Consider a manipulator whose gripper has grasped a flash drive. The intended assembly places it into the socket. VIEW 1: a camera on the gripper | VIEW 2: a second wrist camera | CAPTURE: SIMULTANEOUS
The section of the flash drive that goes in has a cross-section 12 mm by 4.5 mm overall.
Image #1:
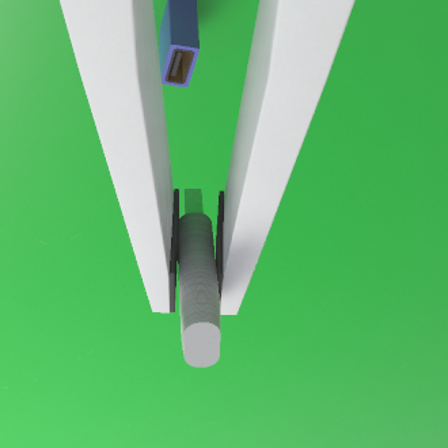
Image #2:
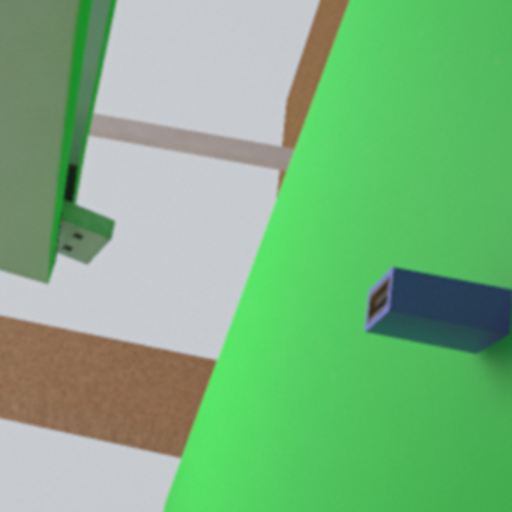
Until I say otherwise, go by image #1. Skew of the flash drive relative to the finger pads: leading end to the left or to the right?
Left
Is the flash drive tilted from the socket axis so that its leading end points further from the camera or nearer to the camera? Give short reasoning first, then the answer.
If it were straight, the flash drive would be seen about 55° from end-on
It's seen about 35° from end-on
Its tail end leans 55 - 35 = 20° nearer to the camera, so its leading end points further from the camera
Answer: Further
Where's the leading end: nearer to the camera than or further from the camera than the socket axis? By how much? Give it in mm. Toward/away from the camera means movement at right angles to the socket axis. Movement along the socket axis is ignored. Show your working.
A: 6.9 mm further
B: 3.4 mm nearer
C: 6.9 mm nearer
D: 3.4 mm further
Image #1: leading end at x=192, y=207, socket at x=179, y=66
Image #2: leading end at x=101, y=243, socket at x=378, y=300
Let g be the gap along the axis, d the offset away from image #1's camera, and s the offset to the right in image #1
s ≈ 1.7 mm
In image #1 it looks 35.4 mm out along the axis: 0.7 g + 0.71 d = 35.4
In image #2 it looks 51.5 mm out along the axis: 0.97 g + 0.19 d - 0.13 s = 51.5
Solving: g = 54.0 mm, d = -3.4 mm
Answer: B
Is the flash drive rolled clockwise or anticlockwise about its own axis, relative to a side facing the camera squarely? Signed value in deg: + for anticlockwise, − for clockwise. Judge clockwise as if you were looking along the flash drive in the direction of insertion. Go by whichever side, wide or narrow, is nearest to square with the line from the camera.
-3
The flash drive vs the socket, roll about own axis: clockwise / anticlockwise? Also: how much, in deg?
13° anticlockwise
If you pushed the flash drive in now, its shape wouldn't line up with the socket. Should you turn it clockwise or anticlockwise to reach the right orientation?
Turn it clockwise.
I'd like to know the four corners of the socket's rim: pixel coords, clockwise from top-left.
x=176, y=50, x=192, y=52, x=182, y=82, x=167, y=80
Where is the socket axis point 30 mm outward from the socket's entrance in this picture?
x=183, y=145
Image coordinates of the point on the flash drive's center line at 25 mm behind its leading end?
x=196, y=268
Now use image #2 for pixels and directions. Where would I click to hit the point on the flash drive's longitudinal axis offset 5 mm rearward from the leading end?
x=78, y=234
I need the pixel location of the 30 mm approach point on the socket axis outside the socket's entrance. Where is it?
x=221, y=269
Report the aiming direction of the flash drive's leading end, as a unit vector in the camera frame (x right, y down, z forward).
[0.92, 0.37, 0.16]
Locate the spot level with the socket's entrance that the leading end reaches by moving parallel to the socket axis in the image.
x=383, y=298
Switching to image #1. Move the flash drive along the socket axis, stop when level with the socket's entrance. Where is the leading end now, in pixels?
x=184, y=57
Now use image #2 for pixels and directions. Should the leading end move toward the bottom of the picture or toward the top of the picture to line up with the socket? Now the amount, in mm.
0.6 mm down
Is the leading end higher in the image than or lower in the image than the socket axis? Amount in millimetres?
0.6 mm higher
